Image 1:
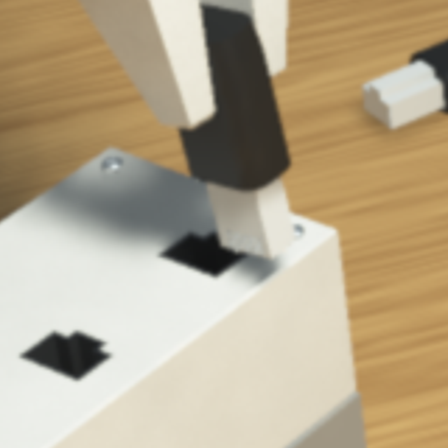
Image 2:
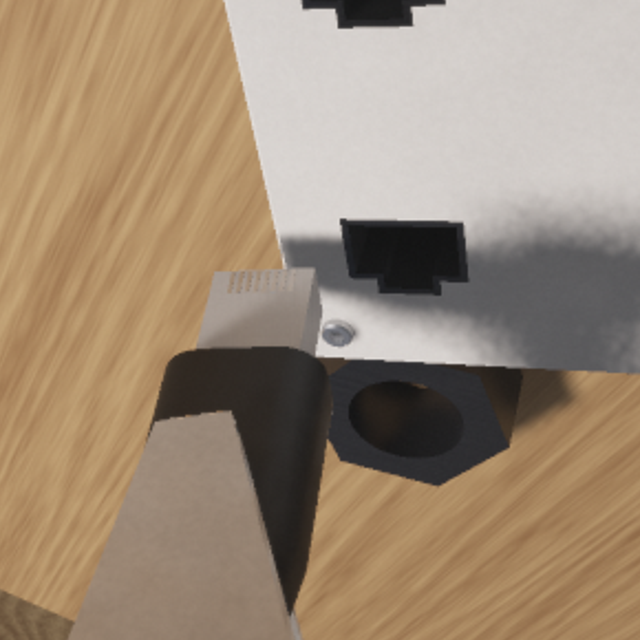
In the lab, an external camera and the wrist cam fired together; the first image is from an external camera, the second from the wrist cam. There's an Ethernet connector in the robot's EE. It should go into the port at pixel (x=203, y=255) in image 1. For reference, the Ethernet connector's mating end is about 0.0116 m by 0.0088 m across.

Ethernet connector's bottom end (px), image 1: (259, 244)
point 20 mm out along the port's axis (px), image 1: (189, 159)
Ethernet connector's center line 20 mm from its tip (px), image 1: (234, 145)
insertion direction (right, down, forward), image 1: [0.07, 0.81, 0.59]
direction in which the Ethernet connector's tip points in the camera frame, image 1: [0.18, 0.82, 0.54]
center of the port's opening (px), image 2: (404, 250)
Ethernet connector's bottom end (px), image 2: (269, 290)
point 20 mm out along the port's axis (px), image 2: (369, 379)
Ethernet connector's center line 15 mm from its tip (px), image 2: (249, 384)
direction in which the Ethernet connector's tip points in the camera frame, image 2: [0.16, -0.79, 0.60]
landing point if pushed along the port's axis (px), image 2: (284, 246)
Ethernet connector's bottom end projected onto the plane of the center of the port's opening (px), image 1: (264, 279)
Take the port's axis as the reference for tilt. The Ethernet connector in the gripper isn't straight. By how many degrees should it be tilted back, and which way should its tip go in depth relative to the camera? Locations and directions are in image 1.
3°, tip away from the camera
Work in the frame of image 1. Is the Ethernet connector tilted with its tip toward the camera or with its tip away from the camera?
It's tilted 3° with its tip toward the camera.
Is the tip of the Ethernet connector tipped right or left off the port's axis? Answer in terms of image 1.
right
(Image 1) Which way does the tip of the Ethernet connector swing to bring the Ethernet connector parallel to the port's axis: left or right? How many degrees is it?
6° left
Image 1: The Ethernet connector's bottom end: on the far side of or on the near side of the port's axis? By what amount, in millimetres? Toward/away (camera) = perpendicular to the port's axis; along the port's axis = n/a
10.3 mm to the near side
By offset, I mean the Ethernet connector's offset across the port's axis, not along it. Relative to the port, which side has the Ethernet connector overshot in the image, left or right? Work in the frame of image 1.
Right
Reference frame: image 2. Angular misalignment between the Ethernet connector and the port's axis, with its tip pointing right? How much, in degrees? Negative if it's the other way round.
-5
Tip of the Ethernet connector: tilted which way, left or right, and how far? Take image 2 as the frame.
5° to the left
